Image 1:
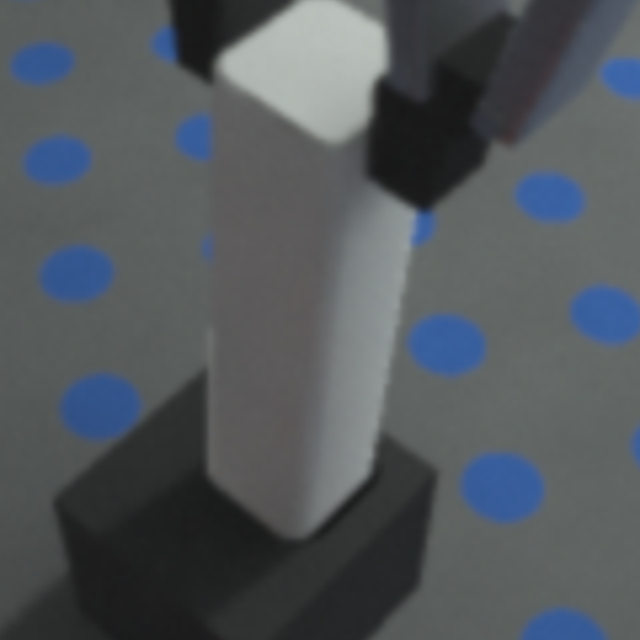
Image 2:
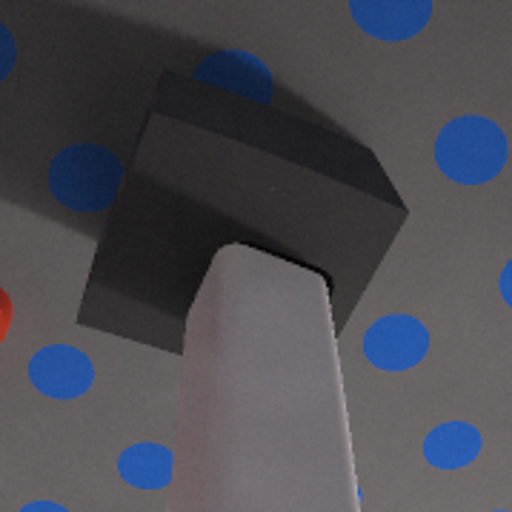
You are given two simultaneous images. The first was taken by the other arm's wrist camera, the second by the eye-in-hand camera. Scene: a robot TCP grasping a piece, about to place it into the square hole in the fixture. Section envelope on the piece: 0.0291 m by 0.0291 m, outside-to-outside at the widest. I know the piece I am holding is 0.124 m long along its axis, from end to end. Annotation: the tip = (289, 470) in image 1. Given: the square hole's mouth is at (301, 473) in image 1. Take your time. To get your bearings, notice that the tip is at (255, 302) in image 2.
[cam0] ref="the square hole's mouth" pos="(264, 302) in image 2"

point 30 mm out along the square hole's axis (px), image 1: (302, 396)
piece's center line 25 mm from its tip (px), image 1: (294, 410)
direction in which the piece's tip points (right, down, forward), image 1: [-0.09, 0.63, 0.77]
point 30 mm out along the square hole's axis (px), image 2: (272, 361)
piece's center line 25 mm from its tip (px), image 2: (257, 356)
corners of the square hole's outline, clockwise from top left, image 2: (233, 235), (341, 276), (292, 364), (190, 329)
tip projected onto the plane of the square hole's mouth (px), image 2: (255, 295)
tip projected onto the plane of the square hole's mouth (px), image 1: (289, 480)
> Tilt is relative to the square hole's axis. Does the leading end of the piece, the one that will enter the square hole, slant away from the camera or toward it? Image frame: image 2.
toward
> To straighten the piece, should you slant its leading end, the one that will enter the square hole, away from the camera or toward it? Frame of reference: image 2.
away
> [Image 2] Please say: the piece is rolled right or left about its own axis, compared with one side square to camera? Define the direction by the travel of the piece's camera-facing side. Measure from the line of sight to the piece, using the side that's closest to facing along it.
right
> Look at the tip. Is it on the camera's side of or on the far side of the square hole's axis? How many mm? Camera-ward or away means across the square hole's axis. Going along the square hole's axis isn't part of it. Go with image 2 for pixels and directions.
2.2 mm to the camera's side
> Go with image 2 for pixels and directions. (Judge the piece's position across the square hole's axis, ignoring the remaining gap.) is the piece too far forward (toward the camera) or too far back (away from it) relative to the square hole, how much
too far forward, 2.2 mm
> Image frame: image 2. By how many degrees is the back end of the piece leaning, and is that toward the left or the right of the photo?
2°, toward the left.
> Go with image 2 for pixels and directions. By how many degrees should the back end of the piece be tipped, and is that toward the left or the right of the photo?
2°, toward the right.
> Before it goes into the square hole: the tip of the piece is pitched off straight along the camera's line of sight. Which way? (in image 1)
Away from the lens
